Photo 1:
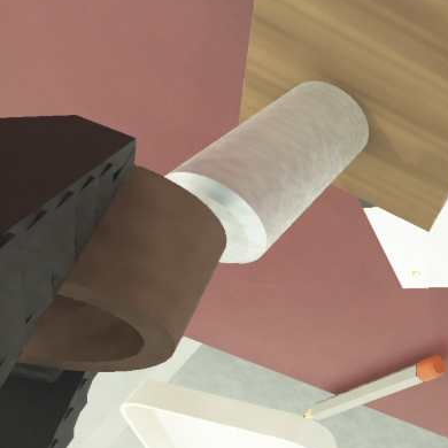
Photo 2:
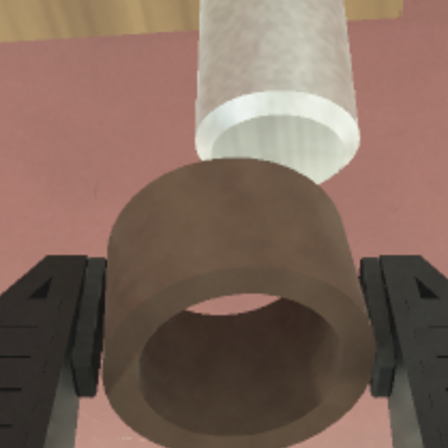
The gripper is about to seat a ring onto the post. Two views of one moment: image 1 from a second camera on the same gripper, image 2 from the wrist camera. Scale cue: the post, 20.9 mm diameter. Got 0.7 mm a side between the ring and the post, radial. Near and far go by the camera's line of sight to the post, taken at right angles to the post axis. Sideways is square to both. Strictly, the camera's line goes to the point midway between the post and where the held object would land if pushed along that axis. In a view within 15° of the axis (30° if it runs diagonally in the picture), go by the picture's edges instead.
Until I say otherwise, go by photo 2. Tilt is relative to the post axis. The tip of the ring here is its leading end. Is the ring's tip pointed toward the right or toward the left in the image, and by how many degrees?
Toward the left, 5°

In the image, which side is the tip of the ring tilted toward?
Left

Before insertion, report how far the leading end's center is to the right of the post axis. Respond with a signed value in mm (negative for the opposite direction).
-7

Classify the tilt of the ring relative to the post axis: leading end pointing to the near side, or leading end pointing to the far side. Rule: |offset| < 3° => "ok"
far side

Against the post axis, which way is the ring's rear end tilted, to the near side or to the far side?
near side

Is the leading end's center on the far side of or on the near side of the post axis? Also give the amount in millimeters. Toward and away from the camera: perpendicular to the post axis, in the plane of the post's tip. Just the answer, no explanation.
far side, 7 mm

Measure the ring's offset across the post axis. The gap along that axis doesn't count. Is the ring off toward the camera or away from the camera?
away from the camera
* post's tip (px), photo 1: (203, 227)
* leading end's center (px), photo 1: (118, 216)
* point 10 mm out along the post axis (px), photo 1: (157, 266)
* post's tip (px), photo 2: (277, 155)
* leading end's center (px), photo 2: (227, 250)
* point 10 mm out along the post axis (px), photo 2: (280, 225)
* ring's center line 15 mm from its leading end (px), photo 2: (238, 347)
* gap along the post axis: 9 mm
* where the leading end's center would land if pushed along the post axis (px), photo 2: (227, 188)
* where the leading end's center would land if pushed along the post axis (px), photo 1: (166, 183)
